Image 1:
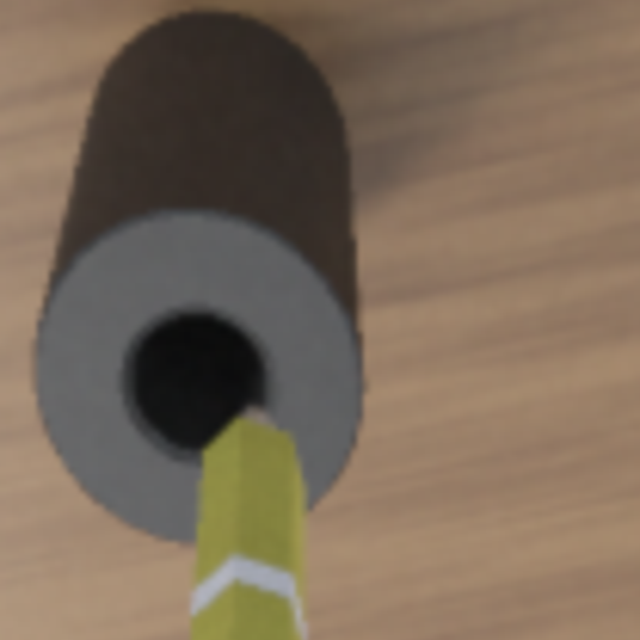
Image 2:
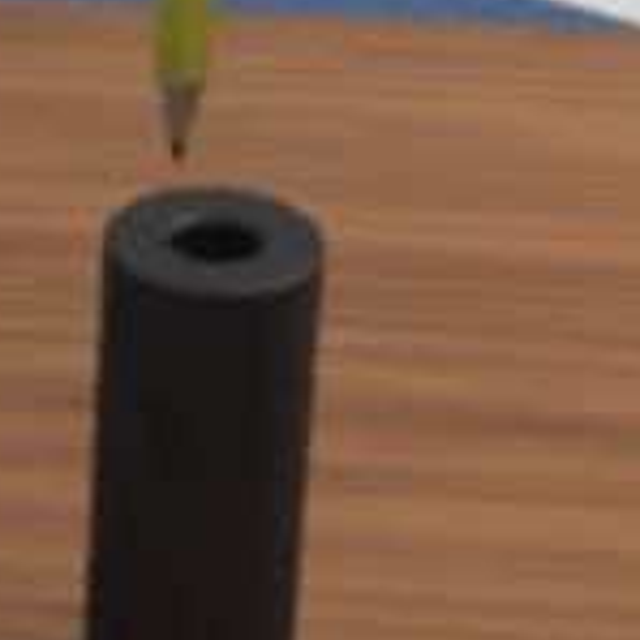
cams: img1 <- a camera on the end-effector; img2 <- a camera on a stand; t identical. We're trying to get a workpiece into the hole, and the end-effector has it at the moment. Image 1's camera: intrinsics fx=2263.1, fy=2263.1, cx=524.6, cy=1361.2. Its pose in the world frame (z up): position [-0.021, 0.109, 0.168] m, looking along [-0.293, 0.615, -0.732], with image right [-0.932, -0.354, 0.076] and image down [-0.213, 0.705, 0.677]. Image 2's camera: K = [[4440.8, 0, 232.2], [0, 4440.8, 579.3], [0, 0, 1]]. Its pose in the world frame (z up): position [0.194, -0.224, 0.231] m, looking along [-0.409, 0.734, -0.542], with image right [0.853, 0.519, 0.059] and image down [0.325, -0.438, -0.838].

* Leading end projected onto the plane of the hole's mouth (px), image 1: (257, 361)
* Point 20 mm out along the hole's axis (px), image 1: (192, 487)
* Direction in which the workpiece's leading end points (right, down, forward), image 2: [-0.06, 0.84, 0.54]
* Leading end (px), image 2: (177, 161)
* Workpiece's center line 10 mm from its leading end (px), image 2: (181, 83)
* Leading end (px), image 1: (255, 408)
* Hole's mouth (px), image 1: (200, 387)
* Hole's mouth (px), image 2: (214, 237)

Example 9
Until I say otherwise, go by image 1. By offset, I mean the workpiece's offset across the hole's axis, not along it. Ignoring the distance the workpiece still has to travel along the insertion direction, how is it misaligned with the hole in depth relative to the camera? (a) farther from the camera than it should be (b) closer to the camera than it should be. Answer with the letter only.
b

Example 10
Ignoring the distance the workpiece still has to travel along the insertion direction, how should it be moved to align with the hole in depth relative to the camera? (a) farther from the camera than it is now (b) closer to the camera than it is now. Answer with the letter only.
a
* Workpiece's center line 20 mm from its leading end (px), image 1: (252, 515)
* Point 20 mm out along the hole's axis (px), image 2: (224, 83)
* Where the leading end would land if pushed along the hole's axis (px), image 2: (172, 239)
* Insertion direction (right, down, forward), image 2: [-0.06, 0.84, 0.54]
